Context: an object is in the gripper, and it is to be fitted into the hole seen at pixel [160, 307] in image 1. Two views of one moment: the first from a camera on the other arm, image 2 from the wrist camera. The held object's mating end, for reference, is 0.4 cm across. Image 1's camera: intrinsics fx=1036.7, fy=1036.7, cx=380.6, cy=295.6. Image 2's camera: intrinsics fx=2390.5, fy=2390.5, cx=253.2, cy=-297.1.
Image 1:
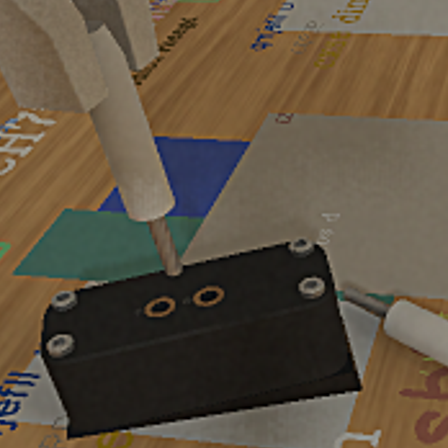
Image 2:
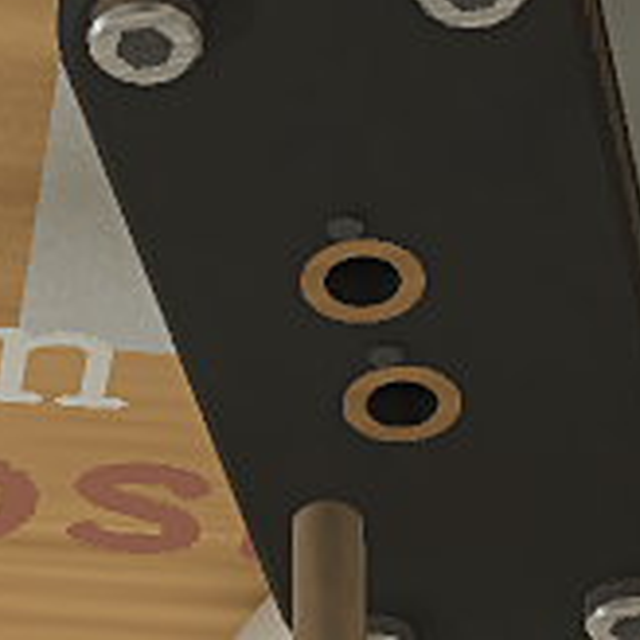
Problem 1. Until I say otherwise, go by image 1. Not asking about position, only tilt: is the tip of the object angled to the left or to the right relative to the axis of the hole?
right
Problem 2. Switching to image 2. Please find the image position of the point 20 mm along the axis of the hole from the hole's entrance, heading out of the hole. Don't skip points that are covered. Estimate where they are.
(377,579)
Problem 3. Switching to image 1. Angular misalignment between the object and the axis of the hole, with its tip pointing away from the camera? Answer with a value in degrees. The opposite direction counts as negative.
0
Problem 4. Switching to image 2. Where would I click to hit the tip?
(327,515)
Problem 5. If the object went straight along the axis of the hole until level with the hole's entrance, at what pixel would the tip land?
(323,357)
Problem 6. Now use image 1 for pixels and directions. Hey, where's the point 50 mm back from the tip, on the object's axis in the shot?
(102,74)
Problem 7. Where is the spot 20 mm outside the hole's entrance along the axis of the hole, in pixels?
(137,238)
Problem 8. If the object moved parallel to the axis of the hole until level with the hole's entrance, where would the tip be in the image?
(187,310)
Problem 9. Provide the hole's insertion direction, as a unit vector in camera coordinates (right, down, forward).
[0.13, 0.79, 0.60]
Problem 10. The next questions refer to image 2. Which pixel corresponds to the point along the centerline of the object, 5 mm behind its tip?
(329,591)
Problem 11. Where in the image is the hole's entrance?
(362,281)
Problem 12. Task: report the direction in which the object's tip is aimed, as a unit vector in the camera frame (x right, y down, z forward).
[0.01, -0.56, 0.83]
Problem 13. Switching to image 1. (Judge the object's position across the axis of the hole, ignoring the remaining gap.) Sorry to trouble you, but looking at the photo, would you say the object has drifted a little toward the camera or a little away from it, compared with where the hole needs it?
toward
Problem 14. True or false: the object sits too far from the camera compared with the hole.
False
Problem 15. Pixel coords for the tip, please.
(175,272)
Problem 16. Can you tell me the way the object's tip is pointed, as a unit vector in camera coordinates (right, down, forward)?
[0.17, 0.77, 0.61]
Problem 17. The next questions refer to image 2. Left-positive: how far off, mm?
3 mm
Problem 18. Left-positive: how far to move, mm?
-3 mm
